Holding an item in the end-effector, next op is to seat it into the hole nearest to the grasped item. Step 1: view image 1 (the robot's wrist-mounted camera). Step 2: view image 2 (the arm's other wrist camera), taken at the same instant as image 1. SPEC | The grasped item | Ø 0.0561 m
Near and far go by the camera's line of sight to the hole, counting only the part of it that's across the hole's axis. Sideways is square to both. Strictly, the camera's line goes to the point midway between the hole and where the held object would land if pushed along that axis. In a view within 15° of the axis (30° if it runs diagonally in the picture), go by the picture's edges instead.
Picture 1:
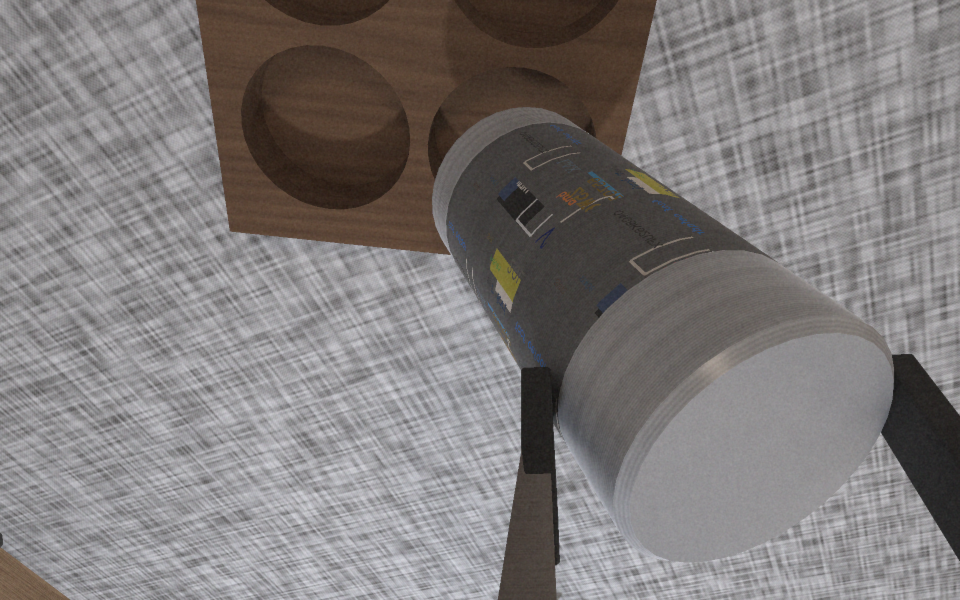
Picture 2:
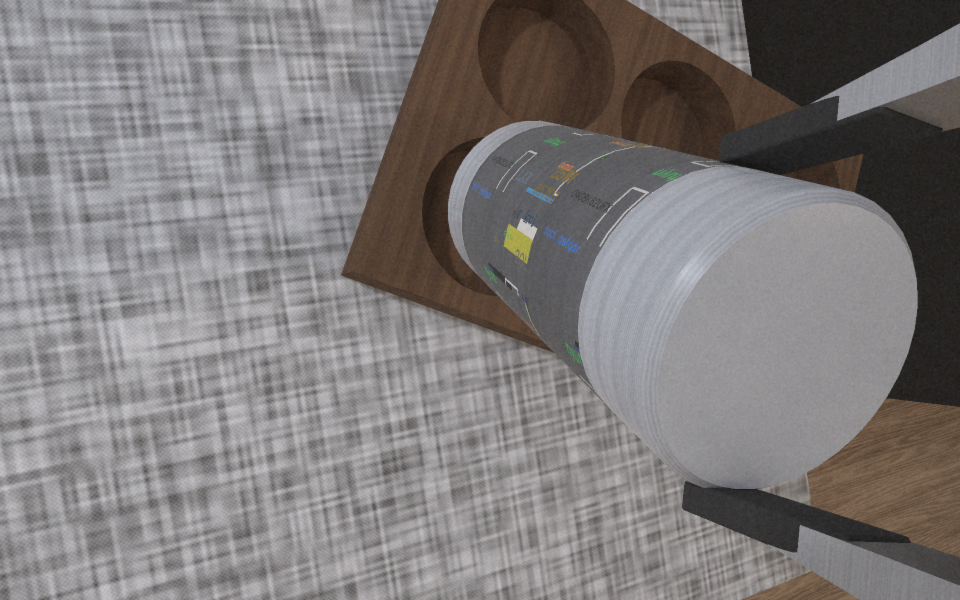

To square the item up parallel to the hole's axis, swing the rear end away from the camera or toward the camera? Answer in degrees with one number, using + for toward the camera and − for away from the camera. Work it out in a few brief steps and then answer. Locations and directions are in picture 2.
Leading end at [526, 206]
50 mm back along its center line: [595, 244]
If it were straight, that would be at [608, 175]
The difference has a component of 28.3 px toward the camera
At about 3.22 px/mm, that's 28.3 / 3.22 = 8.8 mm
Its rear end leans asin(8.8 / 50) = 10° that way, so its leading end points away from the camera
Final answer: -10
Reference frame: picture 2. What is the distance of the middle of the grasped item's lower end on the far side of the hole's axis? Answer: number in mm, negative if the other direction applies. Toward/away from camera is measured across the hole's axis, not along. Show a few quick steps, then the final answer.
Picture 2: leading end at [526, 206], hole at [498, 216]
Picture 1: leading end at [514, 192], hole at [511, 153]
Let g be the gap along the axis, d the offset away from picture 2's camera, and s the offset downward in picture 2
s ≈ 0.0 mm
In picture 2 it looks 10.0 mm out along the axis: 0.42 g + 0.91 d = 10.0
In picture 1 it looks 12.3 mm out along the axis: 0.38 g - 0.75 d - 0.54 s = 12.3
Solving: g = 28.3 mm, d = -2.1 mm
Final answer: -2.1
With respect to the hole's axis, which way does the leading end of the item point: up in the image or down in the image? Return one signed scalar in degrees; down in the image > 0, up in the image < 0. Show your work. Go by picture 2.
Leading end at [526, 206]
50 mm back along its center line: [595, 244]
If it were straight, that would be at [608, 175]
The difference has a component of 59.9 px down in the image
At about 3.76 px/mm, that's 59.9 / 3.76 = 15.9 mm
Its rear end leans asin(15.9 / 50) = 19° that way, so its leading end points up in the image
Final answer: -19
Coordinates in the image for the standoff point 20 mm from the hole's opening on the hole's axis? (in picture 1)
[510, 176]
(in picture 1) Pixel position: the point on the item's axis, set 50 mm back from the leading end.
[581, 263]
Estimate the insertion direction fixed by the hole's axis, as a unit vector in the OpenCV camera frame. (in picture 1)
[0.05, -0.57, 0.82]
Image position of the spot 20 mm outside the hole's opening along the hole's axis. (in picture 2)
[521, 207]
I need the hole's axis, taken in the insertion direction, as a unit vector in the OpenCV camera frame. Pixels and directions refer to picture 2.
[-0.37, 0.03, 0.93]
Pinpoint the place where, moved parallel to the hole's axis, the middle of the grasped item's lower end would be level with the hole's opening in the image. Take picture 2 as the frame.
[494, 218]
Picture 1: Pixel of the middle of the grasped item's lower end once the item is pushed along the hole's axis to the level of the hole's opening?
[515, 158]
